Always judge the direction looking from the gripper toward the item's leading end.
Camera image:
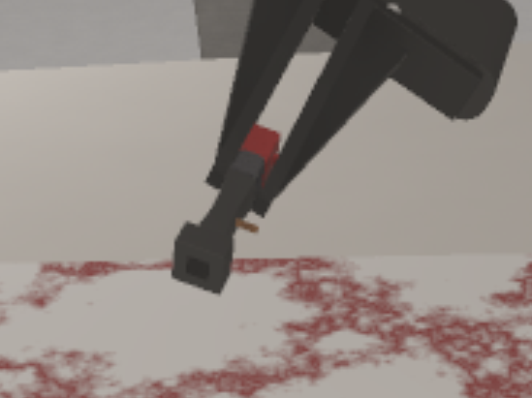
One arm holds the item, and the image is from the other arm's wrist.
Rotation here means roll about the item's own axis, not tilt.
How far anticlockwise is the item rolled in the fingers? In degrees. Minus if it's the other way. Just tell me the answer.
-15.1
